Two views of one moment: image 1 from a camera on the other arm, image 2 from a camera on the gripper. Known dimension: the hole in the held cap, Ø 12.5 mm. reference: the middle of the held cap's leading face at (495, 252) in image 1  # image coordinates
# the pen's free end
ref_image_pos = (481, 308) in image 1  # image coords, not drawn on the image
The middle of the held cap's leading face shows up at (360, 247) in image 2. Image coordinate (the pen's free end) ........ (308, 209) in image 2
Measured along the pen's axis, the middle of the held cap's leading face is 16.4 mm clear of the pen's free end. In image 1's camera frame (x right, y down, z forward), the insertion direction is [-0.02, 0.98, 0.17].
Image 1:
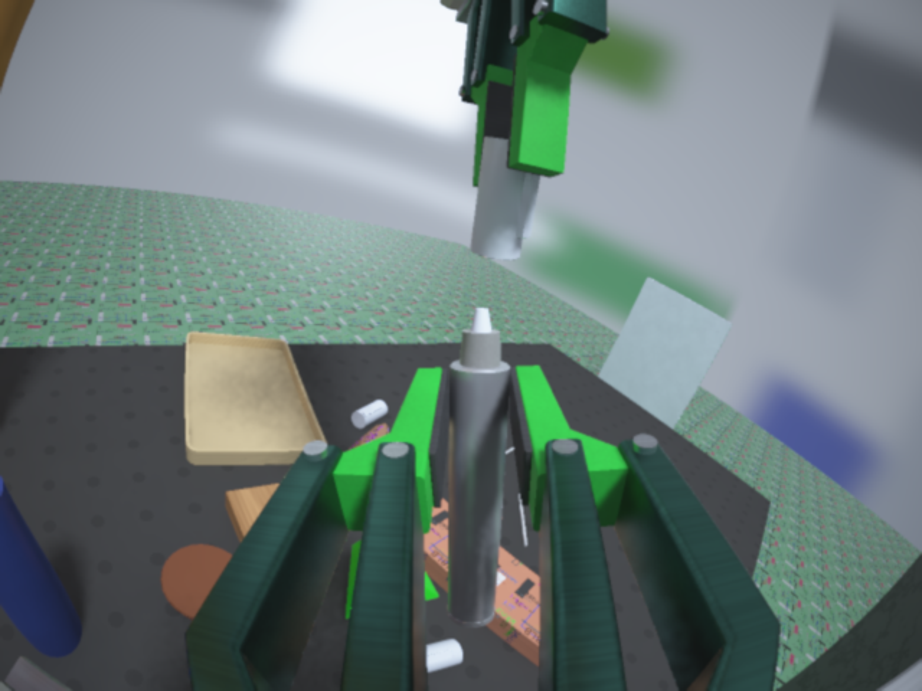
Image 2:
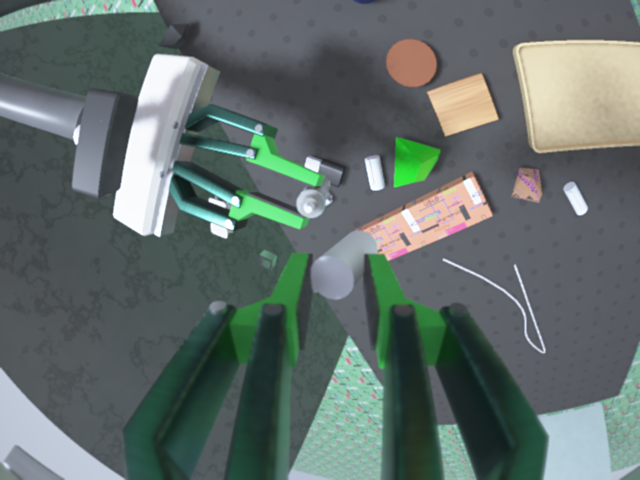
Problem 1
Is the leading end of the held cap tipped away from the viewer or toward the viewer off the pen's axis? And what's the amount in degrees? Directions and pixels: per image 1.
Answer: 19 degrees away
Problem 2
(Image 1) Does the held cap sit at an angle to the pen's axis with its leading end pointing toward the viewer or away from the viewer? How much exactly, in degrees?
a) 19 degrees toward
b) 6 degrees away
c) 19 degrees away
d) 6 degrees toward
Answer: c
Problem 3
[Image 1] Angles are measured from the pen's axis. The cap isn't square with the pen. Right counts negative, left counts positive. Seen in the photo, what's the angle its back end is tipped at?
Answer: -6°
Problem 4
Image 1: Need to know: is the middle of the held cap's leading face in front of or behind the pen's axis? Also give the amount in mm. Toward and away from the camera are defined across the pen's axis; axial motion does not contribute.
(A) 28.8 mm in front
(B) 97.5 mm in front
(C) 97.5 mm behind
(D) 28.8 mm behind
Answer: D
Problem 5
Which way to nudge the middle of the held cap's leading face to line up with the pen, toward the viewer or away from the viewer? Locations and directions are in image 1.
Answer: Toward
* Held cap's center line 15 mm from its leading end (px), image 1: (501, 207)
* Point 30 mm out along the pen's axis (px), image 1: (484, 194)
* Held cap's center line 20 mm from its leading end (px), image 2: (346, 262)
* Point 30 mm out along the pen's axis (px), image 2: (300, 225)
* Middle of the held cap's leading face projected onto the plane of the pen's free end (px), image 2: (358, 236)
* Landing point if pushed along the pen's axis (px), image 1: (493, 303)
